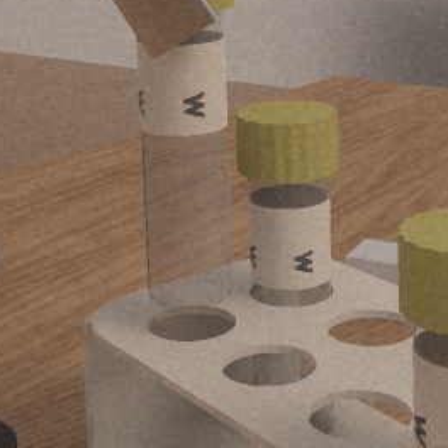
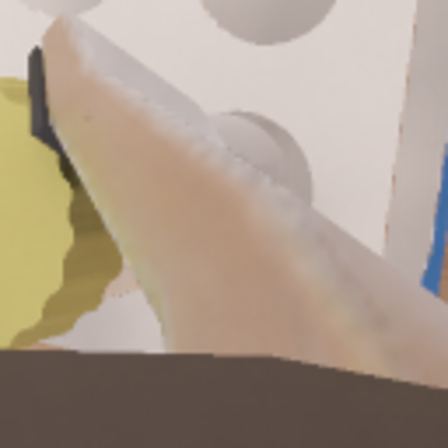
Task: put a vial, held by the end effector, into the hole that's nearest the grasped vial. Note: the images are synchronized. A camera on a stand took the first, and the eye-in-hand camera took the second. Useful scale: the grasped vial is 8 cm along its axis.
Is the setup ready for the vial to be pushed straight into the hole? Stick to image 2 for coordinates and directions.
Yes. It's lined up and straight, so push it straight in.
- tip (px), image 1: (191, 294)
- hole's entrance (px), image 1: (191, 322)
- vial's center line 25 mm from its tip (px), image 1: (186, 187)
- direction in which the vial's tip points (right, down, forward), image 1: [0.03, 0.98, 0.17]
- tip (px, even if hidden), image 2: (219, 190)
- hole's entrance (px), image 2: (236, 188)
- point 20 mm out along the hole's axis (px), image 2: (188, 193)
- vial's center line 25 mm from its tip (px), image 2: (154, 196)
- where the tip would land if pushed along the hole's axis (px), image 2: (235, 188)
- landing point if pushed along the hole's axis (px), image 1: (192, 322)
